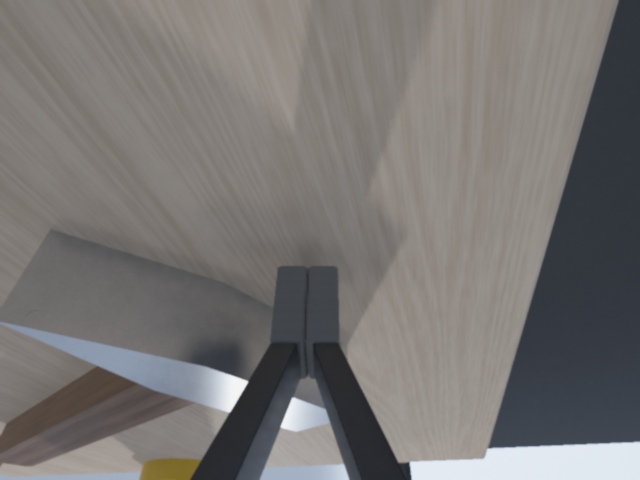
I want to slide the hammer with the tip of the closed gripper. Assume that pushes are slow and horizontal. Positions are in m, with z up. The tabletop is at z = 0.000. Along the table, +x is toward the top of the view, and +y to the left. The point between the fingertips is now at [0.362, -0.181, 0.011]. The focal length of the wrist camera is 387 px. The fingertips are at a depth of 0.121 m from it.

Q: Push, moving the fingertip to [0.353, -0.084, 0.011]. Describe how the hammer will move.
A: It slides, and turns counterclockwise by about 30° (seen from above).

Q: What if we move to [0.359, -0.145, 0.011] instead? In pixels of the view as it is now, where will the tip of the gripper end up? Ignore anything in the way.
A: [197, 292]
